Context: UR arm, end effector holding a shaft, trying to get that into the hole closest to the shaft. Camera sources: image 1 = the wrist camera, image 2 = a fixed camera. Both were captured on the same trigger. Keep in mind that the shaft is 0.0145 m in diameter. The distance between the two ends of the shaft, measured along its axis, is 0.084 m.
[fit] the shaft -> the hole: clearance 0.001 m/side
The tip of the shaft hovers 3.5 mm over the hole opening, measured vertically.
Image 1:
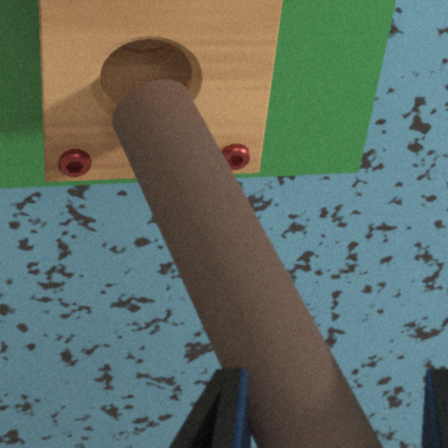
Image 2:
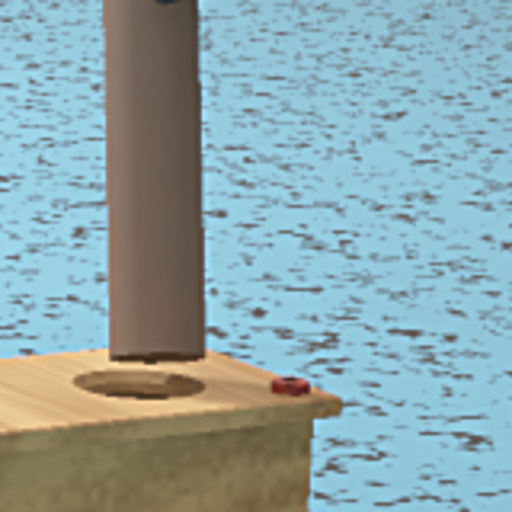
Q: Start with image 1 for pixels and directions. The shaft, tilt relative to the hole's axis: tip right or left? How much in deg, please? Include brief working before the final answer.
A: Tip at (151, 109)
50 mm back along its center line: (272, 351)
If it were straight, that would be at (165, 351)
The difference has a component of 109.5 px right
At about 7.42 px/mm, that's 109.5 / 7.42 = 14.8 mm
Its rear end leans asin(14.8 / 50) = 17° that way, so its tip points left
=> Left, 17°

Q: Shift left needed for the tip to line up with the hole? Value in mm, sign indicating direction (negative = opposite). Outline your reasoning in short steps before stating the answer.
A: Tip at (151, 109), hole at (147, 81)
Gap along the axis ≈ 3.5 mm
Pushed straight in, it lands at (150, 97)
Its miss has a component of 2.6 px right
Scale that way ≈ 5.64 px/mm
Offset = 2.6 / 5.64 = 0.5 mm
=> +0.5

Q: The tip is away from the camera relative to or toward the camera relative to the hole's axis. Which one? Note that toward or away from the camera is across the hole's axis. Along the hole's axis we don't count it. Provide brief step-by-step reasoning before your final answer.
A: Image 1: tip at (151, 109), hole at (147, 81)
Image 2: tip at (158, 358), hole at (138, 384)
Let g be the gap along the axis, d the offset away from image 1's camera, and s the offset to the right in image 1
s ≈ 0.5 mm
In image 1 it looks 5.1 mm out along the axis: 0.61 g + 0.79 d = 5.1
In image 2 it looks 4.0 mm out along the axis: 0.98 g + 0.14 d + 0.17 s = 4.0
Solving: g = 3.5 mm, d = 3.8 mm
=> Away

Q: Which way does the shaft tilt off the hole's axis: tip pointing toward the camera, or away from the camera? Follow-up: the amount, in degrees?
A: Toward, 9°
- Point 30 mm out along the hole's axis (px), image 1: (153, 201)
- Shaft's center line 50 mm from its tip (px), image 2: (151, 26)
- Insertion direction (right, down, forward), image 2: [-0.04, 0.99, 0.17]
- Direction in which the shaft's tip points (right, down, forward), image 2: [0.02, 0.99, -0.17]
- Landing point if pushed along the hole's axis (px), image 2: (156, 381)

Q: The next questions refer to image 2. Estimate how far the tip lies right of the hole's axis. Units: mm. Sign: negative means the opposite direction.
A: +2.7

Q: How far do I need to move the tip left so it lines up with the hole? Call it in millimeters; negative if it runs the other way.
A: +2.7
